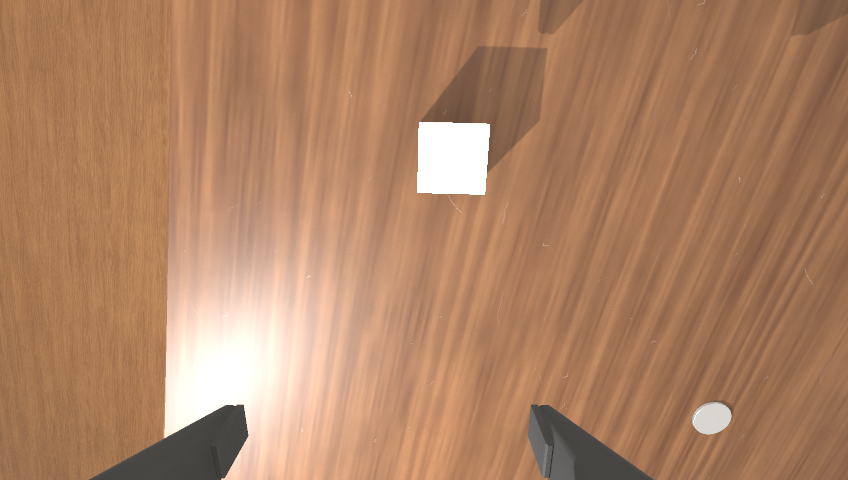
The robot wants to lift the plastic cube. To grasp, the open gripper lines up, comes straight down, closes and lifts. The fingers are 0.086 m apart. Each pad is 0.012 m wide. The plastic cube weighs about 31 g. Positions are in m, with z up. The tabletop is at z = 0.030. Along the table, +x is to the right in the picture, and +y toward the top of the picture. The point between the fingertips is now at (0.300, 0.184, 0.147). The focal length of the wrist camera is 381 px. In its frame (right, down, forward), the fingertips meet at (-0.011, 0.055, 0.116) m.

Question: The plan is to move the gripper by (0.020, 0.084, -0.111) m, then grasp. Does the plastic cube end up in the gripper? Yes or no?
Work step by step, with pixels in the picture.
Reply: Open fingertips: (357, 130) and (522, 130)
Their height above the table: 0.006 m
Way in: clear.
The fingers overlap it by 0.026 m from their tips.
Width at the pads: 0.032 m
Once gripped, the pads press on it head-on.
Weight: about 31 g
Center of mass: (450, 156), 0.014 m horizontally from the middle of where it's gripped
The pads can hold that.
Answer: Yes
